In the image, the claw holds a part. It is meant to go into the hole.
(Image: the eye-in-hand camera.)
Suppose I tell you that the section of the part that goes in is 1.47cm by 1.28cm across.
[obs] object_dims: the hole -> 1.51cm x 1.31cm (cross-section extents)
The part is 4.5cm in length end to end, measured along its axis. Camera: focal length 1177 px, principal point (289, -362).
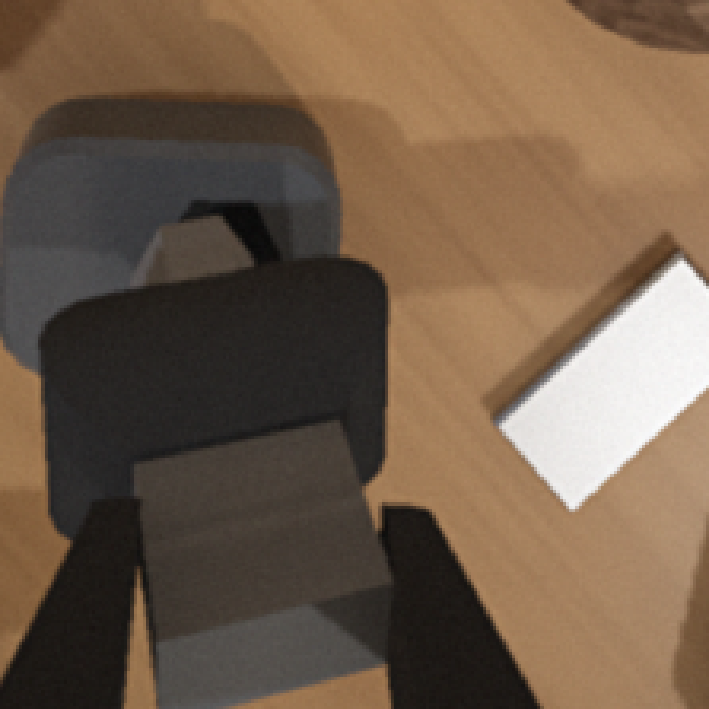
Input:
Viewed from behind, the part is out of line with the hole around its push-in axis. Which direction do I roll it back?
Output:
Clockwise

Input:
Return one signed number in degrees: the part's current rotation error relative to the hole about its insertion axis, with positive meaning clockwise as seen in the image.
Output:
-5

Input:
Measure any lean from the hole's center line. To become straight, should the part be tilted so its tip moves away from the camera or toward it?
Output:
It should be tilted so its tip moves away from the camera.

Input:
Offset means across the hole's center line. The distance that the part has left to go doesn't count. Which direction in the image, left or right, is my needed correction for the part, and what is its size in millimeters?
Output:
Right, 4 mm

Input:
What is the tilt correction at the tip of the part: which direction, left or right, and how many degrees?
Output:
Right, 12°

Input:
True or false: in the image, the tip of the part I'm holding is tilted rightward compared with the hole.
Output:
False

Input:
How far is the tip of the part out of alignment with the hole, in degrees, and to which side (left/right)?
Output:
12 degrees, left
